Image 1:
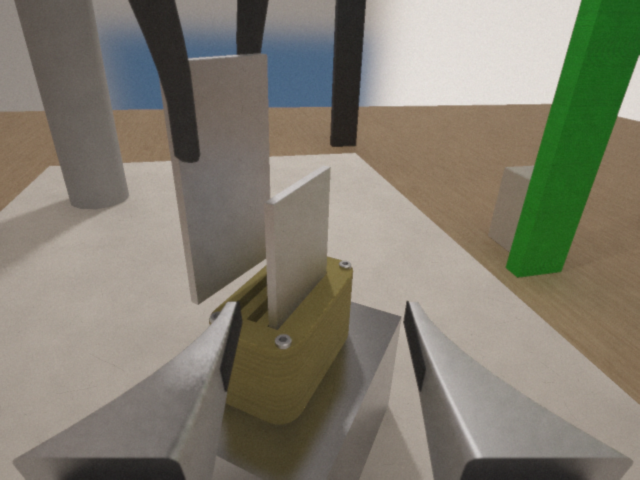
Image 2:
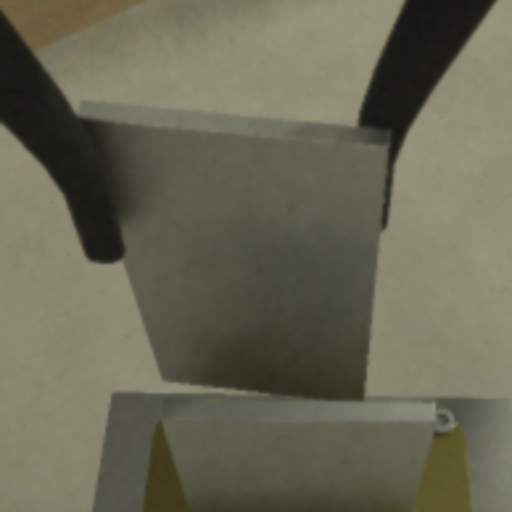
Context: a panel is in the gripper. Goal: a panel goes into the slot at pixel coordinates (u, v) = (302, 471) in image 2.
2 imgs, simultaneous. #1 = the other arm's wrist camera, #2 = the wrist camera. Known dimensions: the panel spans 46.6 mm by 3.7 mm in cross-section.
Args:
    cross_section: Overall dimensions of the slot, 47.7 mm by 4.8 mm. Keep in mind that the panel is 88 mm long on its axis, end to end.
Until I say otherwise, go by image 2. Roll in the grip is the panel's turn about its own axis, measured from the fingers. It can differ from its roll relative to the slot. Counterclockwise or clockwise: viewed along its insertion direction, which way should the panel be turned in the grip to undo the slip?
It should be turned counterclockwise in the grip.
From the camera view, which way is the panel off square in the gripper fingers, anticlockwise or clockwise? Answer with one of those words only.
clockwise
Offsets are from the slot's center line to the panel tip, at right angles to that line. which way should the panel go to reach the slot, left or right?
right
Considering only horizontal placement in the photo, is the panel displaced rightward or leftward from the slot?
It's displaced leftward.
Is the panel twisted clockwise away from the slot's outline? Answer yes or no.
Yes
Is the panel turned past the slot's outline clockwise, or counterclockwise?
clockwise
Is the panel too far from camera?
Yes
